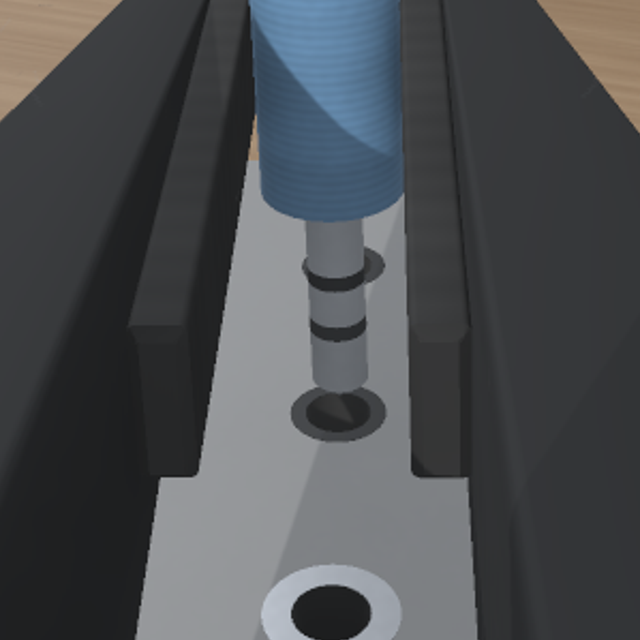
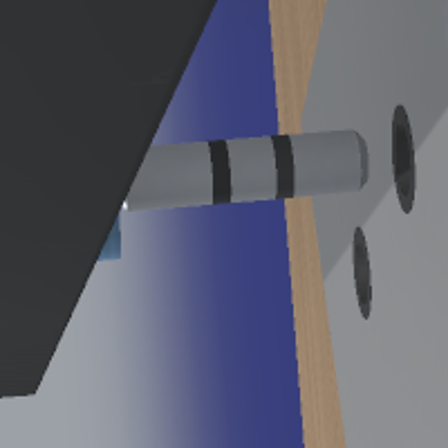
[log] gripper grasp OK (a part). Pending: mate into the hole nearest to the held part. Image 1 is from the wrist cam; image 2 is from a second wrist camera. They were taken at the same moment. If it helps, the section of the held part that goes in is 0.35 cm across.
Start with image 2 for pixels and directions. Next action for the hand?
It's lined up and straight, so guide it straight in.
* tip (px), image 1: x=340, y=382
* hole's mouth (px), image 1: x=338, y=412
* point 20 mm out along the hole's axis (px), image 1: x=327, y=129
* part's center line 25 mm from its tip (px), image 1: x=325, y=16
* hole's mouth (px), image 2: x=403, y=159
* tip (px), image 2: x=364, y=159
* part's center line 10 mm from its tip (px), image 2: x=186, y=174
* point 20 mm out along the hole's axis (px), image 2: x=44, y=188
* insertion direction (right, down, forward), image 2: [1.00, -0.08, 0.05]
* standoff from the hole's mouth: 2.1 mm
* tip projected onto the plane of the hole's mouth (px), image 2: x=402, y=156
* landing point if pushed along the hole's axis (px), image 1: x=341, y=411
